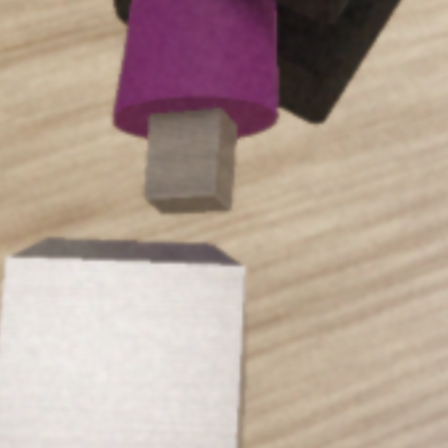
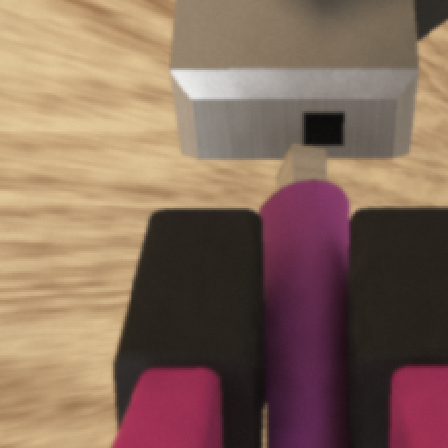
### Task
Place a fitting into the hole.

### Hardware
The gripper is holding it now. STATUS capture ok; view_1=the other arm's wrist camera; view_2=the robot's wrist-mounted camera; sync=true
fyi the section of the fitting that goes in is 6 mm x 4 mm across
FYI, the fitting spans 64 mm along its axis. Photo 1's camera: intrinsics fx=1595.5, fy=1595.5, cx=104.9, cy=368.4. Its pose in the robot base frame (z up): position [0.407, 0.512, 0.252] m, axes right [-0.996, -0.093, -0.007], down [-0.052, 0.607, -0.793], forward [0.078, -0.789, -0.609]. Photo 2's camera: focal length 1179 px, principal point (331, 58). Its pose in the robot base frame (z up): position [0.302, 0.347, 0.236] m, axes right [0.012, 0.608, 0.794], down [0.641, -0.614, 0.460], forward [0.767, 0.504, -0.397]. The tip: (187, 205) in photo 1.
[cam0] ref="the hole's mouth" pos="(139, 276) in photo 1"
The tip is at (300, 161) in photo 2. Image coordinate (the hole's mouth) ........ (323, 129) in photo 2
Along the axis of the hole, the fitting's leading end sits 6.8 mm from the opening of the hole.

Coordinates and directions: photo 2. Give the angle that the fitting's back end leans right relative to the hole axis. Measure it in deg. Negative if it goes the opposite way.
1
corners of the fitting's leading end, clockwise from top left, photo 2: (292, 142), (326, 149), (309, 179), (276, 173)

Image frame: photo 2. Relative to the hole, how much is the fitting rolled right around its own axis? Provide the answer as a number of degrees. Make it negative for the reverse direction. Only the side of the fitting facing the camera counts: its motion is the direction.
18
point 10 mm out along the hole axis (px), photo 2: (324, 201)
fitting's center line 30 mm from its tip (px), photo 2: (306, 417)

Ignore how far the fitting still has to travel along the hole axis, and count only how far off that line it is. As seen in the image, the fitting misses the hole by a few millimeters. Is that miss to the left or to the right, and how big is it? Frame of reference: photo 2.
To the left, 2.6 mm

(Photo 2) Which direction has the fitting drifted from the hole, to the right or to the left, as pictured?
It has drifted to the left.
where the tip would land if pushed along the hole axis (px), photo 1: (182, 287)
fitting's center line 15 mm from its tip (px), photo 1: (200, 30)

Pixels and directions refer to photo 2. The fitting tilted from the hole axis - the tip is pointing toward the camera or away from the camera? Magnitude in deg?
away, 1°
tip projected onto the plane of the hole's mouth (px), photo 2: (300, 113)

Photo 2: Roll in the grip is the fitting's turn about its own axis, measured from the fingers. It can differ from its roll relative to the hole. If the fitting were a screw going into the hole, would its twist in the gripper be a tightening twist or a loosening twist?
It would be a tightening twist of 18 degrees.

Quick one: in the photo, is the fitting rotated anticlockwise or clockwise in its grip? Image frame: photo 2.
It's rotated clockwise in its grip.
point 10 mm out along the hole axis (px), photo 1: (148, 153)

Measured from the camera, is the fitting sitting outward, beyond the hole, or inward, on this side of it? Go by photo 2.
Inward
